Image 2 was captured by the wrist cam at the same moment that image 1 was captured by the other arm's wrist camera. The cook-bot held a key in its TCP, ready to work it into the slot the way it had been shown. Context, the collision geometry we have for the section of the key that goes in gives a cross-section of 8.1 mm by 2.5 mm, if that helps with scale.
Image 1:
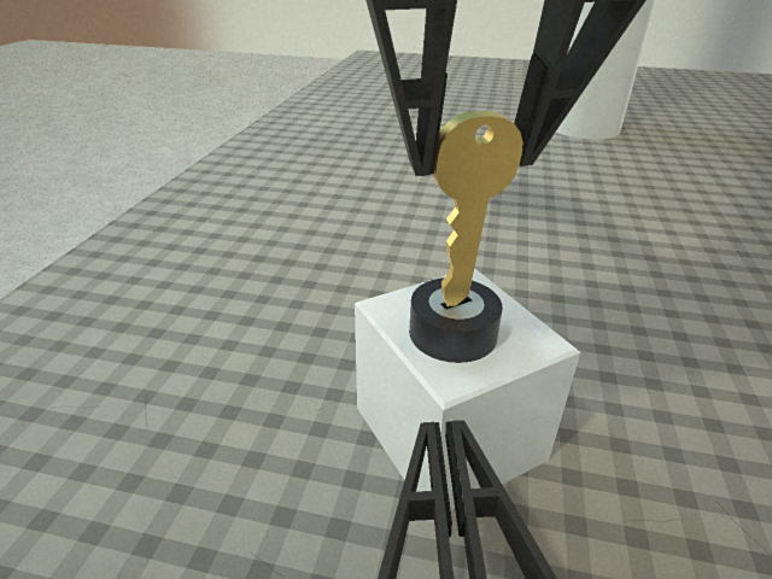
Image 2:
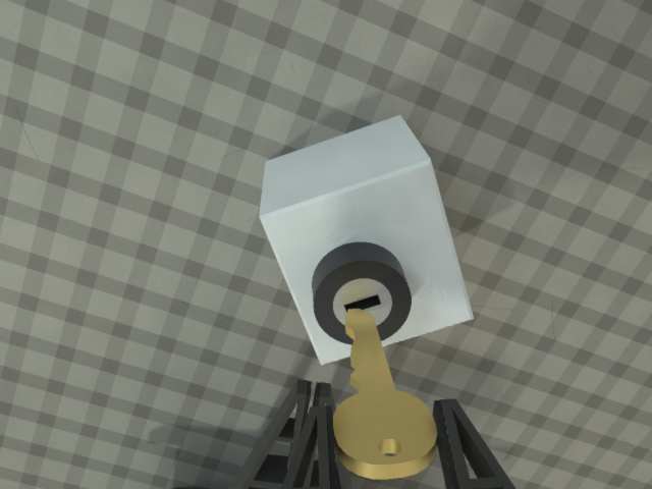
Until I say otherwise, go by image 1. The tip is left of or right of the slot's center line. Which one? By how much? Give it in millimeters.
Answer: 1.6 mm left
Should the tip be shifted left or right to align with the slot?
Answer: Right
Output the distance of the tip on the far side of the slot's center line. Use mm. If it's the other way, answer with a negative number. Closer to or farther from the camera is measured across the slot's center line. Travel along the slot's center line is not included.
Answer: -2.2
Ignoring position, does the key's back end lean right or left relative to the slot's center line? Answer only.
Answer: Right
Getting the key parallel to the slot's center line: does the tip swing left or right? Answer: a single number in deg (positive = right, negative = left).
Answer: +3.6
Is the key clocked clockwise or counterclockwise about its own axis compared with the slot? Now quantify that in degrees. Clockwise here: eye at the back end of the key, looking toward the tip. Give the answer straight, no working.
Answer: 15.8 deg clockwise
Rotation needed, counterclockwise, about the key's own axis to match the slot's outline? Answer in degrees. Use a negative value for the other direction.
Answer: +15.8
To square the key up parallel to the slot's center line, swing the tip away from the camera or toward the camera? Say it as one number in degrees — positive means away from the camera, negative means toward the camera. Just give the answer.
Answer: -1.4
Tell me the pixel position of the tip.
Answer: (450, 302)
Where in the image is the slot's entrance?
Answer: (456, 302)
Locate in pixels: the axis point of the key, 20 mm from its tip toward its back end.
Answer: (462, 234)
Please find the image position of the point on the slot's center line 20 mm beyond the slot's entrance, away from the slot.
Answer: (463, 233)
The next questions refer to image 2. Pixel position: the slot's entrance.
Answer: (362, 304)
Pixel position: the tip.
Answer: (353, 313)
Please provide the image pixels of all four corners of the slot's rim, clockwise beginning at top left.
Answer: (343, 304), (377, 294), (381, 303), (347, 314)
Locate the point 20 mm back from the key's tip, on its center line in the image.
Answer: (367, 366)
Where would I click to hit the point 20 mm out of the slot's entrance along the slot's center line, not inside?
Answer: (372, 353)
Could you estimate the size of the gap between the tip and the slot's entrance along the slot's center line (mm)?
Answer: 1.3
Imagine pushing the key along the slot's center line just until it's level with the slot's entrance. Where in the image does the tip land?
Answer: (353, 310)
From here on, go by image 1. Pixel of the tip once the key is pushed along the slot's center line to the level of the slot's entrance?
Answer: (449, 306)
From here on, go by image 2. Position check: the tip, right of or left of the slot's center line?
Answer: Left
